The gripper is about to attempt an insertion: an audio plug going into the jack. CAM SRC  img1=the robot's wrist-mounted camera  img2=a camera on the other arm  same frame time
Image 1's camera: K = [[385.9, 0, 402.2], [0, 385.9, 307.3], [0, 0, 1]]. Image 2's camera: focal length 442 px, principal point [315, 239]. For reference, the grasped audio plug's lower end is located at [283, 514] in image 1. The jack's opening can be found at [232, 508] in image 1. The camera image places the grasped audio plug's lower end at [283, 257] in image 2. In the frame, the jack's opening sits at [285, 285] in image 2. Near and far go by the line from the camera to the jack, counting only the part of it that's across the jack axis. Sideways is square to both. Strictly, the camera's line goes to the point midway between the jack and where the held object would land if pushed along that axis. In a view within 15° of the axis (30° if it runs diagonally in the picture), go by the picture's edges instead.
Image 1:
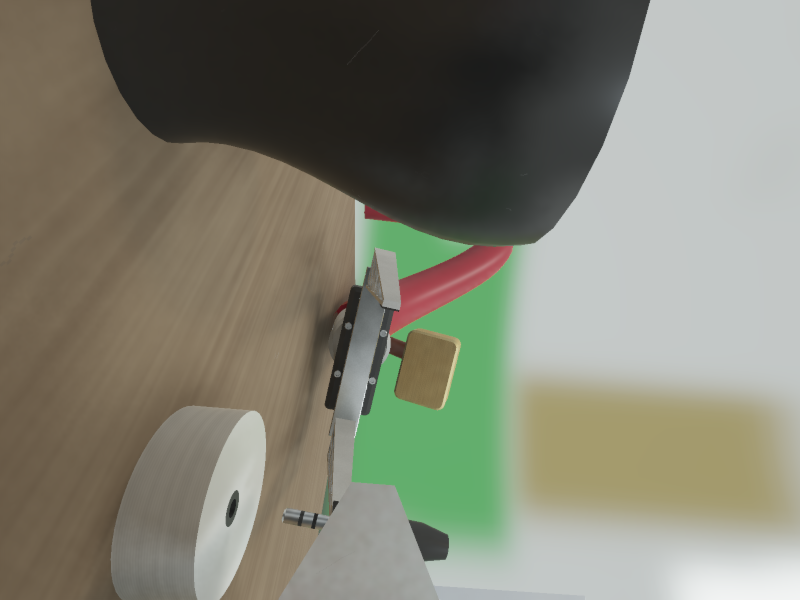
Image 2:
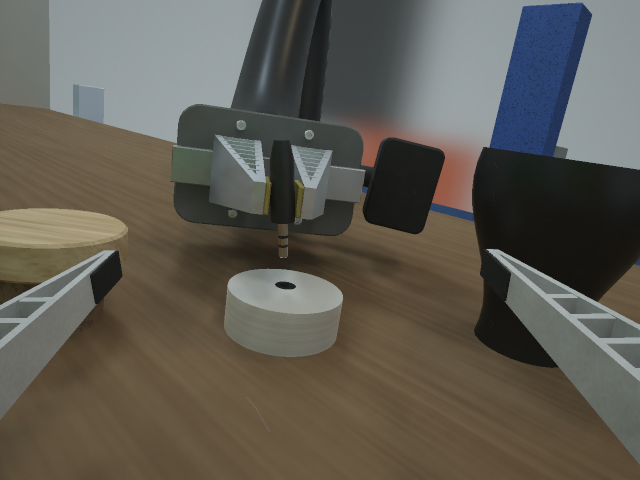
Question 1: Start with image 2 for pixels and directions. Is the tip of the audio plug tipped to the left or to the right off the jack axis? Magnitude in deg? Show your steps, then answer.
Tip at [283, 257]
30 mm back along its center line: [282, 177]
If it were straight, that would be at [293, 178]
The difference has a component of 11.4 px to the left
At about 2.78 px/mm, that's 11.4 / 2.78 = 4.1 mm
Its back end leans asin(4.1 / 30) = 8° that way, so its tip points to the right
Answer: 8° right

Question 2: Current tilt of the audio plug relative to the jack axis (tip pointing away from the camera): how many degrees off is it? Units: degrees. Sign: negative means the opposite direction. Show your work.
If it were straight, the audio plug would be seen about 72° from end-on
It's seen about 72° from end-on
Its back end leans 72 - 72 = 0°
Answer: 0

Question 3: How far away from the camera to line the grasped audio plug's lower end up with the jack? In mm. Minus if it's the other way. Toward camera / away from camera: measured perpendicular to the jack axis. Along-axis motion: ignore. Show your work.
Image 2: tip at [283, 257], jack at [285, 285]
Image 1: tip at [283, 514], jack at [232, 508]
Let g be the gap along the axis, d the offset away from image 2's camera, and s the offset to the right in image 2
s ≈ -2.2 mm
In image 2 it looks 10.5 mm out along the axis: 0.93 g + 0.36 d = 10.5
In image 1 it looks 12.5 mm out along the axis: 0.96 g - 0.24 d - 0.16 s = 12.5
Solving: g = 12.1 mm, d = -2.1 mm
Answer: 2.1
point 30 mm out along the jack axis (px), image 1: [352, 517]
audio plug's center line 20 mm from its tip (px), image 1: [359, 529]
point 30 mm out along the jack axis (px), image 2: [295, 210]
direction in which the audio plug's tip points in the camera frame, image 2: [0.00, 0.96, 0.27]
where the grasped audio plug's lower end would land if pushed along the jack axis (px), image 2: [279, 286]
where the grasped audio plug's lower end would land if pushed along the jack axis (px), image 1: [235, 511]
